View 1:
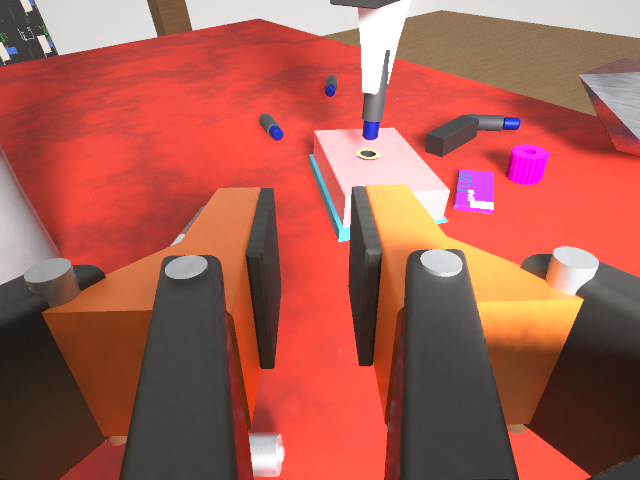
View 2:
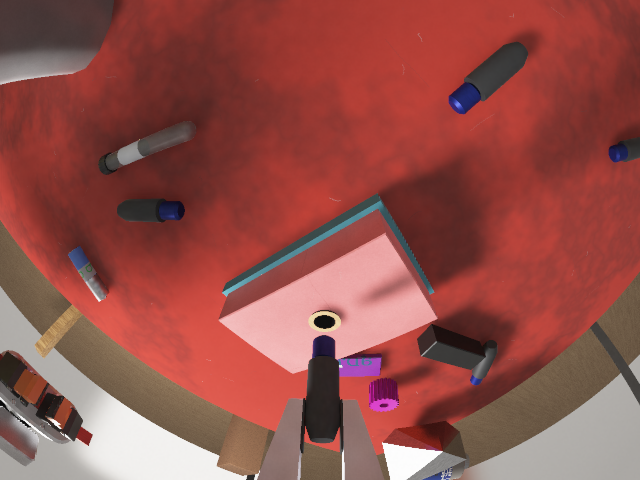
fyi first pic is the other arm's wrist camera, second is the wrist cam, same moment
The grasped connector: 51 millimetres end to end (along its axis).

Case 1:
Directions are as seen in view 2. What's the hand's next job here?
It's lined up and straight, so push it straight in.
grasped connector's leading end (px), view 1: (369, 138)
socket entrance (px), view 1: (368, 153)
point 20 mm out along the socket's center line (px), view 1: (371, 126)
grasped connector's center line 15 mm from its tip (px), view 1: (372, 116)
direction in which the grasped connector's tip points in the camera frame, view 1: [-0.04, 0.80, 0.60]
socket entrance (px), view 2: (324, 322)
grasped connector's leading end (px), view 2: (324, 339)
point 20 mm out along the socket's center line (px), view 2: (323, 354)
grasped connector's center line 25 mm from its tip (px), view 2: (323, 384)
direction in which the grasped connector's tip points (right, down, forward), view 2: [0.01, -0.53, 0.85]
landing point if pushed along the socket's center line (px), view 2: (324, 321)
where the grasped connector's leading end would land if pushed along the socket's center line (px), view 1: (367, 153)
